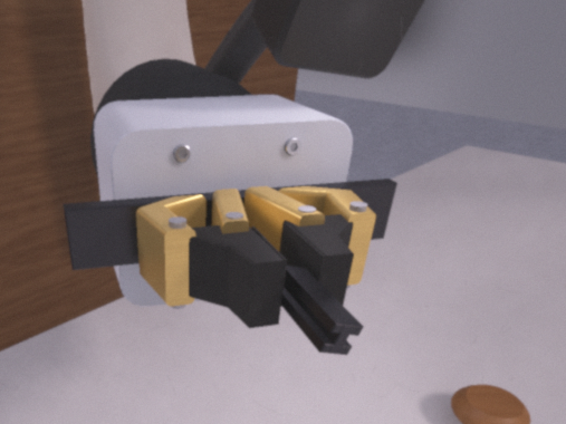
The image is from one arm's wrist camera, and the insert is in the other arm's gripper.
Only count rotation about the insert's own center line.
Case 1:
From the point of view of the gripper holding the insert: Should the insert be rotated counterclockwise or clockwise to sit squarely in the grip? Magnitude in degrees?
17° clockwise
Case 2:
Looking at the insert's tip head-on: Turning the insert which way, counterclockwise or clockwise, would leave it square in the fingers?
Counterclockwise
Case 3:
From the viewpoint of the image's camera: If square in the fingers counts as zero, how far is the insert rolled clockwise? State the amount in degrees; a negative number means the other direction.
17
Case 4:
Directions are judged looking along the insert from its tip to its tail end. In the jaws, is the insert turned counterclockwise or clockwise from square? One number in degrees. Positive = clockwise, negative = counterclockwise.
17
